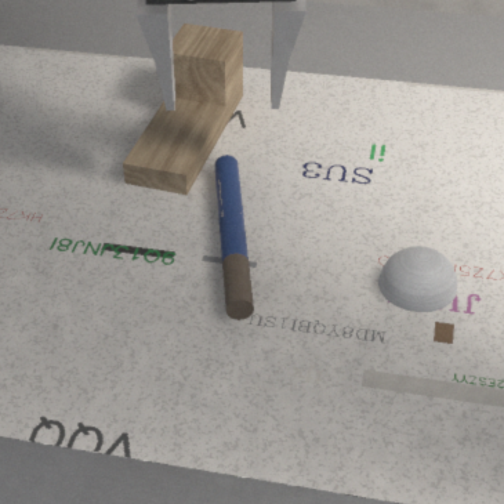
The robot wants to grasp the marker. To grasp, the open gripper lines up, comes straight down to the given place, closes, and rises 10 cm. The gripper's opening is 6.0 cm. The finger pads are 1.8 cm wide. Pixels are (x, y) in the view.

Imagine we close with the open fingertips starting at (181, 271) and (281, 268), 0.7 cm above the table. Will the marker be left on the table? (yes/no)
no
